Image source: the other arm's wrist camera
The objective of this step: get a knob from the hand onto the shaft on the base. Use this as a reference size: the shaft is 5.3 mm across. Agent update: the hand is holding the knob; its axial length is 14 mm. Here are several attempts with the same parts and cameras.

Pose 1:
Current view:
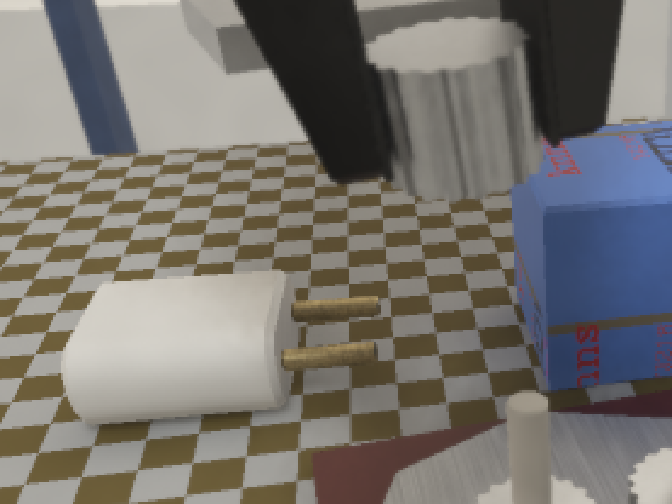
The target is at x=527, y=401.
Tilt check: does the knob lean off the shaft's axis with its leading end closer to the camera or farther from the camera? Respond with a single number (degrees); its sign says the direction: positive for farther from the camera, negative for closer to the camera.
3
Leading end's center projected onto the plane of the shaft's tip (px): x=483, y=367

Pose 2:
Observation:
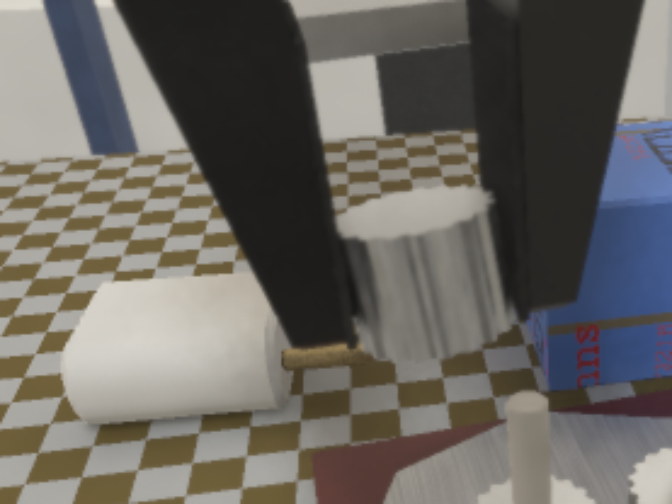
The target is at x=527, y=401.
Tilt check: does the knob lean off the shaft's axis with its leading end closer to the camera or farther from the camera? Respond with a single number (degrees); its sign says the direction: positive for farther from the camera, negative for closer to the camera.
-7
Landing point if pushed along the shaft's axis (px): x=448, y=415

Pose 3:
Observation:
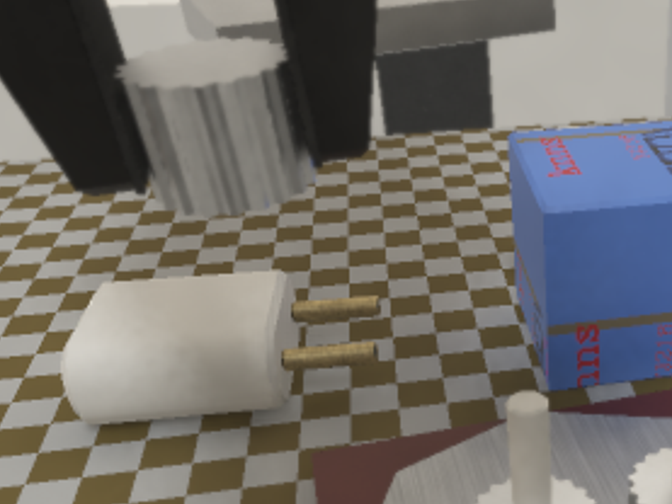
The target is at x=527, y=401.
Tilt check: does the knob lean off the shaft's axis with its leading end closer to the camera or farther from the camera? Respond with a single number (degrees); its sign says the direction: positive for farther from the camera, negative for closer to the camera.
1
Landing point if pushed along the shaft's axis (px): x=280, y=368

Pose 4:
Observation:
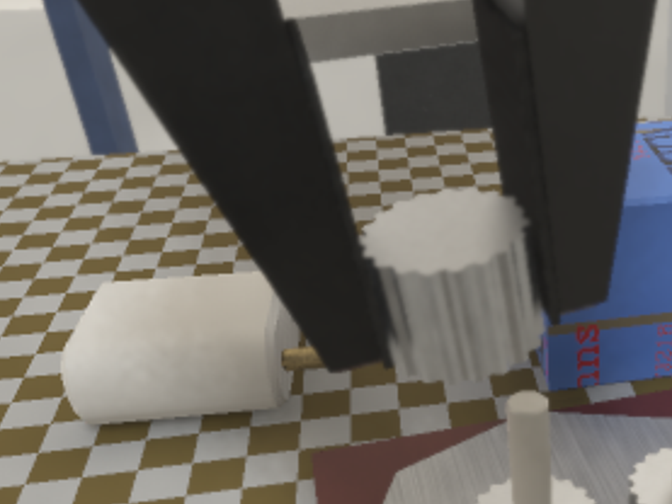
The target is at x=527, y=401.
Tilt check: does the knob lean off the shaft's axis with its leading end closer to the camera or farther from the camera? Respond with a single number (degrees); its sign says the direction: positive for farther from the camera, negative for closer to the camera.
5
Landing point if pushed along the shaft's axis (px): x=474, y=420

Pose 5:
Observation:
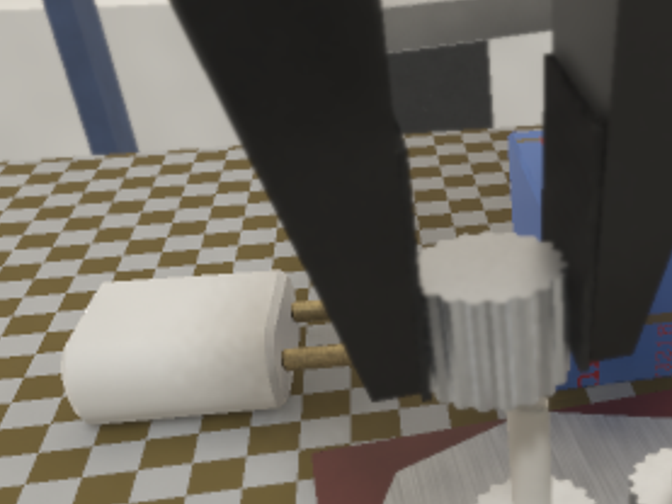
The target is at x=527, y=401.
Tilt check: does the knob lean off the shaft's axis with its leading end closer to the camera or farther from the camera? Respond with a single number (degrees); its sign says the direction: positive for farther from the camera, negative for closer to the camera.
0
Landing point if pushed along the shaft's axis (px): x=498, y=407

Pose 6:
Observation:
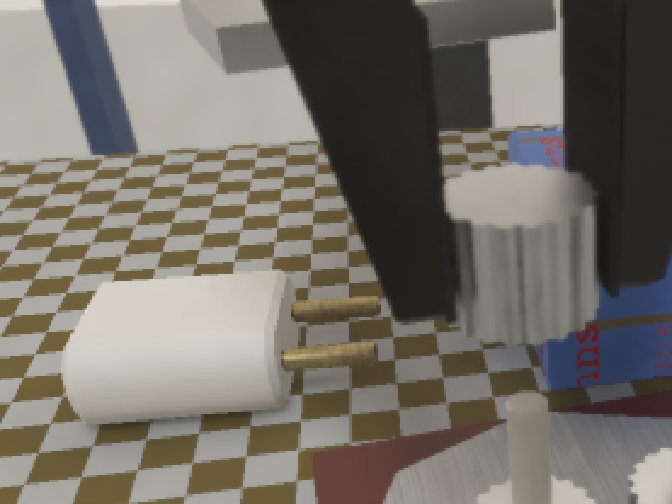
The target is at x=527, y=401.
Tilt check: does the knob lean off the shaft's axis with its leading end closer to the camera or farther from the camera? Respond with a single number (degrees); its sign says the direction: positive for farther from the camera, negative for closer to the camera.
0
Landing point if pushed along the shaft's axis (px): x=527, y=401

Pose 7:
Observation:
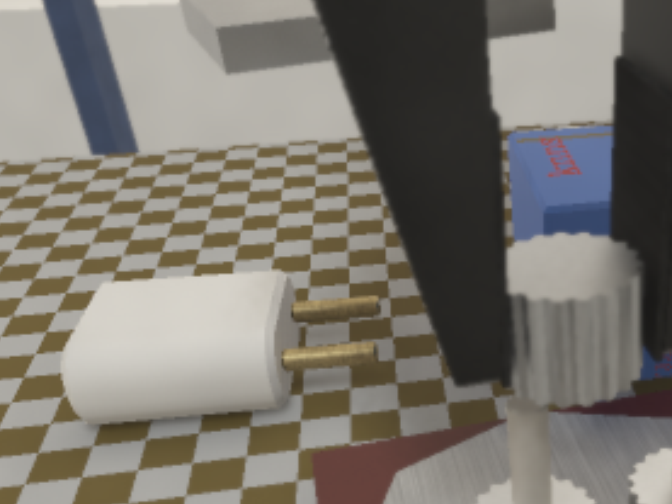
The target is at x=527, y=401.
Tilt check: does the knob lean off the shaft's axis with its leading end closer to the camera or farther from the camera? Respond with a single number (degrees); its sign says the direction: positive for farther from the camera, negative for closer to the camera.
0
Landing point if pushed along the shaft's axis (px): x=570, y=396

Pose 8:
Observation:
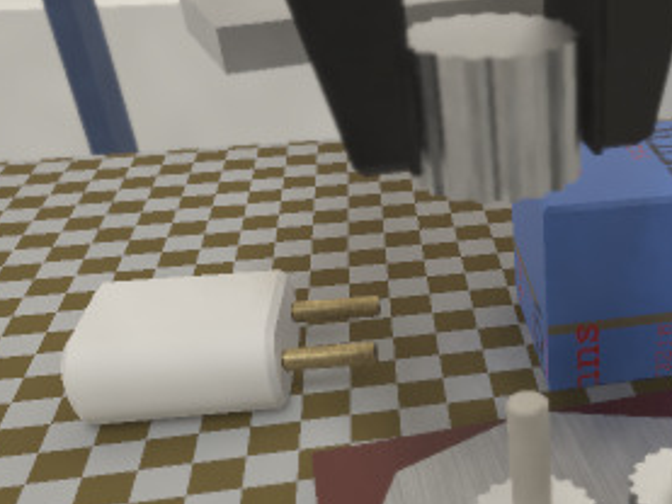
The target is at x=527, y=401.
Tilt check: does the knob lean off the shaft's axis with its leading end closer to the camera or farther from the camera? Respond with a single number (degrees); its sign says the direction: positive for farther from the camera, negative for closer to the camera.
0
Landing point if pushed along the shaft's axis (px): x=512, y=402
